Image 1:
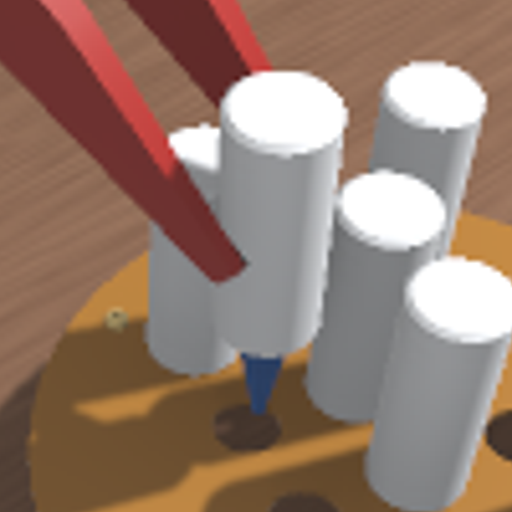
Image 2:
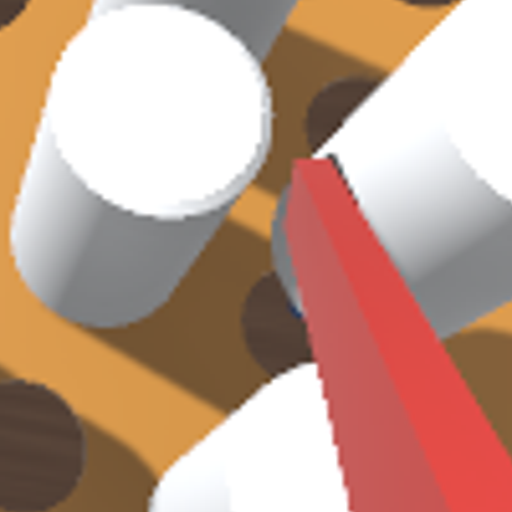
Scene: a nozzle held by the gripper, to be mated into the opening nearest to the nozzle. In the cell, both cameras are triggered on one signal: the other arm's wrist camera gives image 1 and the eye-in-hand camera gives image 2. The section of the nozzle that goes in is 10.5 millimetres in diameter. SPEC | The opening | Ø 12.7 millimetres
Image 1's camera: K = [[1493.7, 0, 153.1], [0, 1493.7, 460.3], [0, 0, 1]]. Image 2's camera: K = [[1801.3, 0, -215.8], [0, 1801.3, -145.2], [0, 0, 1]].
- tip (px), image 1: [258, 410]
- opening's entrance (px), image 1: [247, 425]
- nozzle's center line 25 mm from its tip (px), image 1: [265, 315]
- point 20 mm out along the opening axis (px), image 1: [256, 351]
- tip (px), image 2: [299, 308]
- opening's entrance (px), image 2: [305, 327]
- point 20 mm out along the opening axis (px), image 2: [354, 282]
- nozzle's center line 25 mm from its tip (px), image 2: [375, 248]
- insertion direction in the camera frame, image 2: [0.04, 0.44, 0.90]
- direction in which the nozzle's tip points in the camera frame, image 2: [0.00, 0.43, 0.90]
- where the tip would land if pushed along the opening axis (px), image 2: [290, 316]
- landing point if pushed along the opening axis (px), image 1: [256, 424]
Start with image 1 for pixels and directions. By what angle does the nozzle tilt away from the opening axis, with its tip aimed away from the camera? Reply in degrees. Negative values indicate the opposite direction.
2
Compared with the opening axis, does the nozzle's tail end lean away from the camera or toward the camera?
toward
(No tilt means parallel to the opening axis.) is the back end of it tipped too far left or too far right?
left
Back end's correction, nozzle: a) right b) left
a
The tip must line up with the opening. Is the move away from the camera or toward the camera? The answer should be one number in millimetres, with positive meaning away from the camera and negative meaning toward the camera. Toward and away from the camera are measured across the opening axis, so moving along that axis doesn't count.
-1
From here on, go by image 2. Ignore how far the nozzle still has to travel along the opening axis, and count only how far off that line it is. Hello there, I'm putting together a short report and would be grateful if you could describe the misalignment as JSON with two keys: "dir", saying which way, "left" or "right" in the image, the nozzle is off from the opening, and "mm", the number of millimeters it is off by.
{"dir": "left", "mm": 1}
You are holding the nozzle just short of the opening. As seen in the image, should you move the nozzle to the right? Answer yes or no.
Yes
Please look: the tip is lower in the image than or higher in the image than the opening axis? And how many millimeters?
higher, 1 mm
